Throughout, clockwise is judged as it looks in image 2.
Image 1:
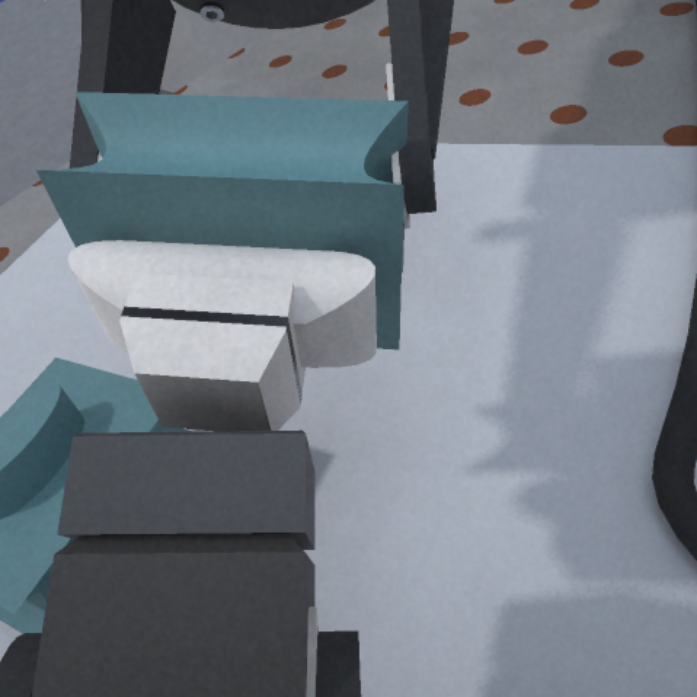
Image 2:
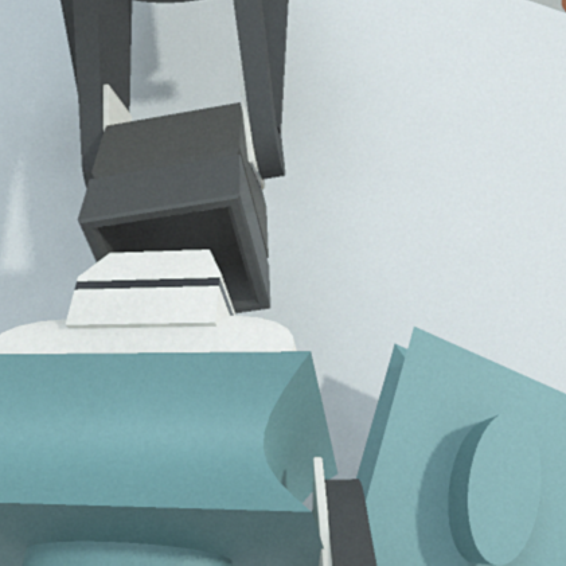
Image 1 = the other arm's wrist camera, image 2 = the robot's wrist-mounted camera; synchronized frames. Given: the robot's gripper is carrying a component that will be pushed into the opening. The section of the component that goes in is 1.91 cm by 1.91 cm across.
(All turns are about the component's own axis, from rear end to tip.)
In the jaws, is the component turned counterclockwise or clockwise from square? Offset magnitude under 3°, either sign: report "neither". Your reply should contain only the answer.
Counterclockwise
